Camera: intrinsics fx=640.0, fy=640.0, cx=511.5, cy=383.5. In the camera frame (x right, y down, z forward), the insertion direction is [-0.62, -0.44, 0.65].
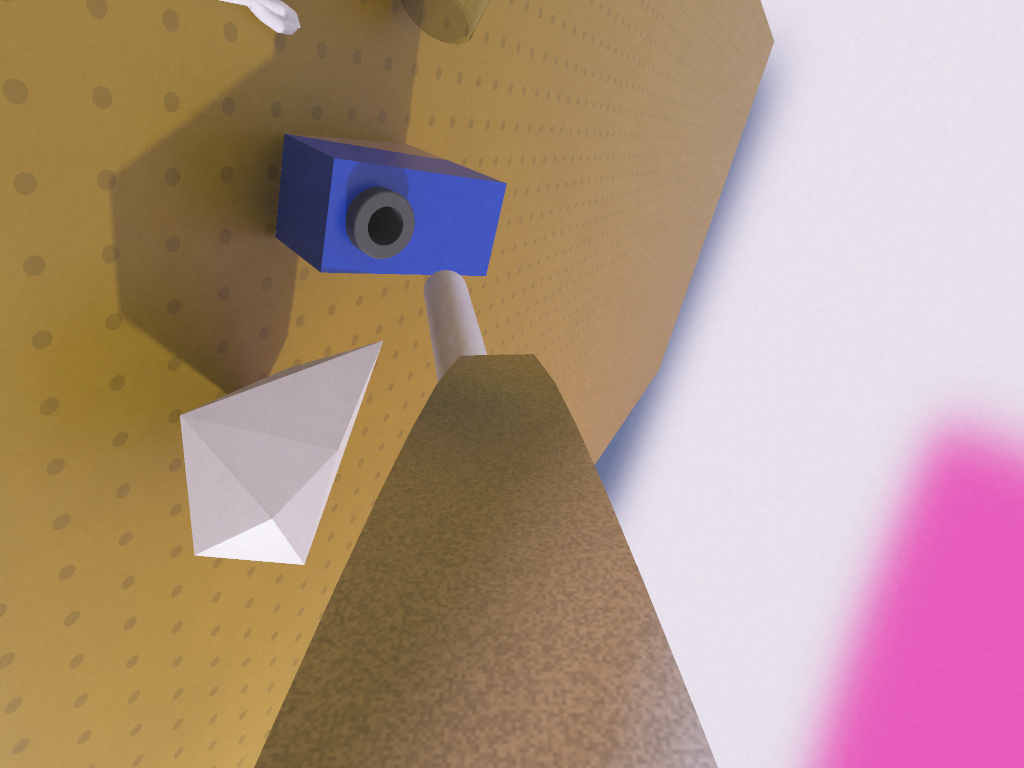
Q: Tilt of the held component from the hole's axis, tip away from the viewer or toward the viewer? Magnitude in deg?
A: 22° away

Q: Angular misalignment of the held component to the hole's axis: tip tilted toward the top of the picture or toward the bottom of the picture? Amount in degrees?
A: 17° up

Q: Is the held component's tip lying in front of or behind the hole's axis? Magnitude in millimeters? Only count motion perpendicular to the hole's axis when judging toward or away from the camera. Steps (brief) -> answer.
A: Tip at (445, 290), hole at (385, 226)
Gap along the axis ≈ 41.8 mm
Pushed straight in, it lands at (366, 240)
Its miss has a component of 9.7 px toward the viewer
Scale that way ≈ 2.99 px/mm
Offset = 9.7 / 2.99 = 3.2 mm
Answer: 3.2 mm in front

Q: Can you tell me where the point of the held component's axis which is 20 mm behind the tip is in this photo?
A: (453, 327)

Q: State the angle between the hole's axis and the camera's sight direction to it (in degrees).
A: 33

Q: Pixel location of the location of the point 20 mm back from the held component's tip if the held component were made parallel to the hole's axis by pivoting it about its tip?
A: (493, 320)
